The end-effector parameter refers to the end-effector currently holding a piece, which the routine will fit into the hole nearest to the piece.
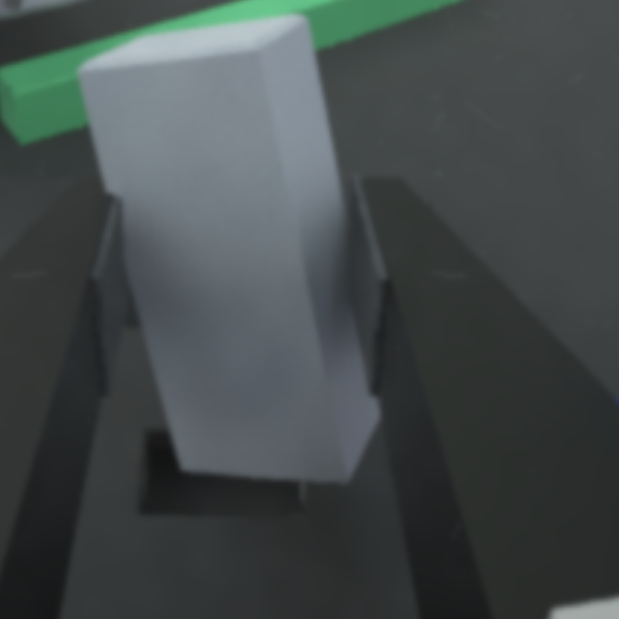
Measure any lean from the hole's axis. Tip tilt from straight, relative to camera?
18.4° toward the camera.
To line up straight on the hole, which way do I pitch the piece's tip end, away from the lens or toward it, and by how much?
Away from the lens, 18.4°
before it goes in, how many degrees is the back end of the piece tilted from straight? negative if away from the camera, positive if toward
-18.4°
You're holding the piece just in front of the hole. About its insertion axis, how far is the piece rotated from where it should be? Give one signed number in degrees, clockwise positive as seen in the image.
+21.4°
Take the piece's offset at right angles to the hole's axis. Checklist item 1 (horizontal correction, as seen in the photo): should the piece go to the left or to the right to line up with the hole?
Left
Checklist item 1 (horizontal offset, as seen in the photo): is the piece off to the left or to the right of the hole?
Right
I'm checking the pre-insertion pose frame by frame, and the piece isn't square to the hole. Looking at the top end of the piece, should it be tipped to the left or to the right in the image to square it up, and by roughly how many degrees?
To the right, about 12.0°
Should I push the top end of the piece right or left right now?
Right
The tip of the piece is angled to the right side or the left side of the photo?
It is angled to the right side.
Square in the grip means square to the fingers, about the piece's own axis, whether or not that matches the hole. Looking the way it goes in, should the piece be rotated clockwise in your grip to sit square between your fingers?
No
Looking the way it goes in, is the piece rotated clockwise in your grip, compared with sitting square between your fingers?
Yes
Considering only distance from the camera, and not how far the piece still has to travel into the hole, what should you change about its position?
Move it farther from the camera
